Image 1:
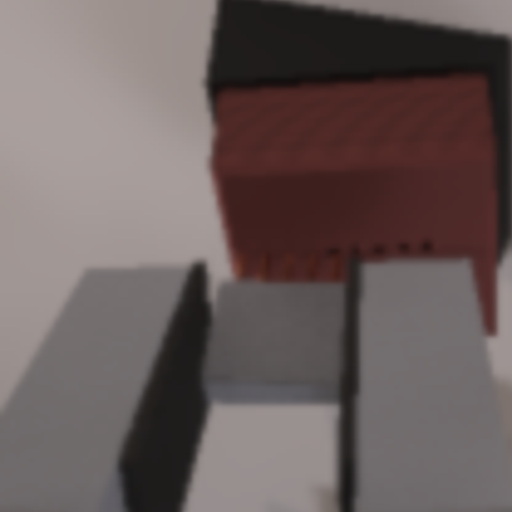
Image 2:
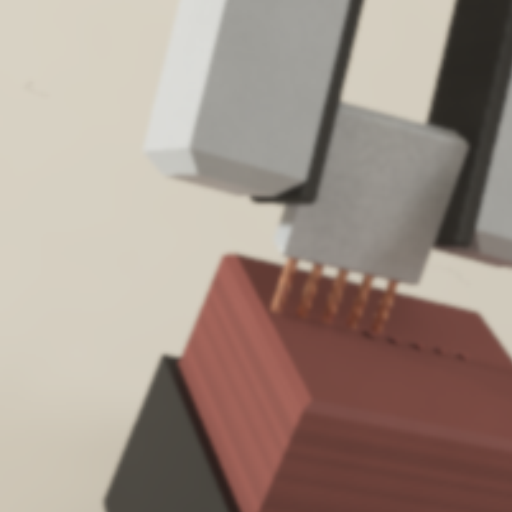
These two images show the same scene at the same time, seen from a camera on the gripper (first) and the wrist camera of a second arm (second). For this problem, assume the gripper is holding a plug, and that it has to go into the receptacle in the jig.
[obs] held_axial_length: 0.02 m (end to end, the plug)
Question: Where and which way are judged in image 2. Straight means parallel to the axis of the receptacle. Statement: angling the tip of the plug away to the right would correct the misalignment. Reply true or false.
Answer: false
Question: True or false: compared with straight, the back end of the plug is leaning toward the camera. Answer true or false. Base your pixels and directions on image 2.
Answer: false
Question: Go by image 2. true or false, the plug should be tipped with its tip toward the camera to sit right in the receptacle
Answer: false
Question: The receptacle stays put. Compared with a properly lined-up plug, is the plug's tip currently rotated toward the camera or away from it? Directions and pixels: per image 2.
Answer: The tip is rotated 4° toward the camera.
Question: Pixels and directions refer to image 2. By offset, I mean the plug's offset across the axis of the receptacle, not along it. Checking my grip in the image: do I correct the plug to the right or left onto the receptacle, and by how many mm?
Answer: Right, 8.7 mm
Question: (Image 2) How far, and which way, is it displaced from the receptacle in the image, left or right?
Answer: 8.7 mm left
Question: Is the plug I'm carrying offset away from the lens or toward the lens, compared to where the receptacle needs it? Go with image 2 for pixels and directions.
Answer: It's offset toward the lens.
